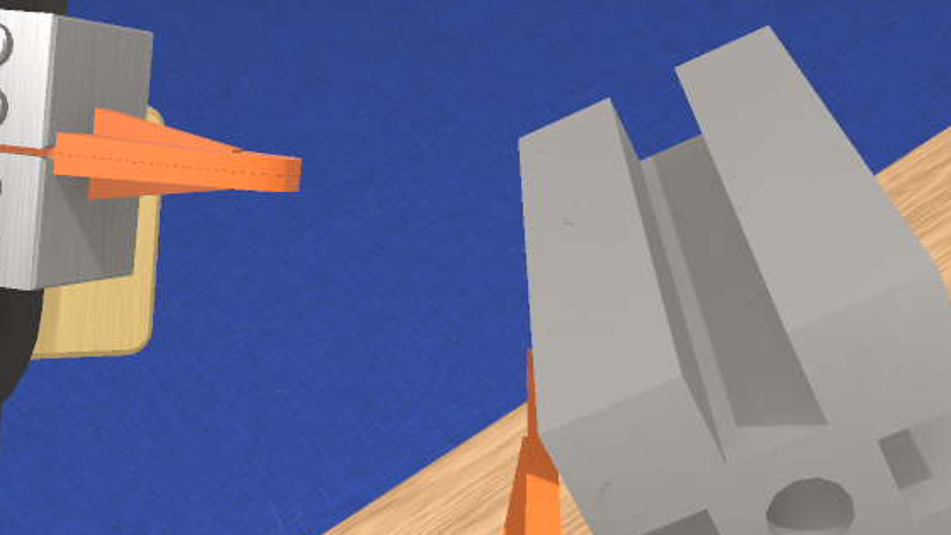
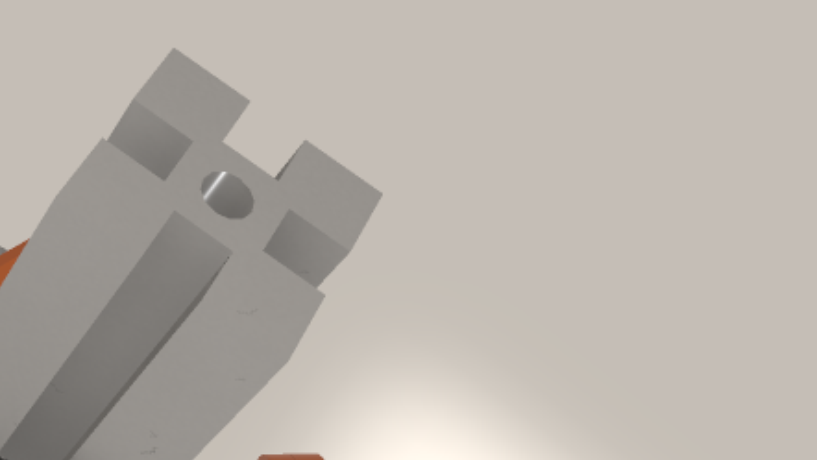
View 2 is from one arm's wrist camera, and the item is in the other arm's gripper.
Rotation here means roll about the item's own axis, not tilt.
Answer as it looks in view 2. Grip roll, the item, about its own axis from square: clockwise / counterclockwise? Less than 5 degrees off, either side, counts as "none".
Clockwise

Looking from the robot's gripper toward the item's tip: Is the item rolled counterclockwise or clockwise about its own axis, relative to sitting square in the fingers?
Counterclockwise

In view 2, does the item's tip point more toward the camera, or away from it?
Toward

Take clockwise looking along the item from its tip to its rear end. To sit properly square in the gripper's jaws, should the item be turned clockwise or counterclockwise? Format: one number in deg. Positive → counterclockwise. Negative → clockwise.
24

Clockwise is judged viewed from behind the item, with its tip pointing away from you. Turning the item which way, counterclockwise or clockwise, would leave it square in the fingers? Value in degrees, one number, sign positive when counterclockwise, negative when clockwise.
-24
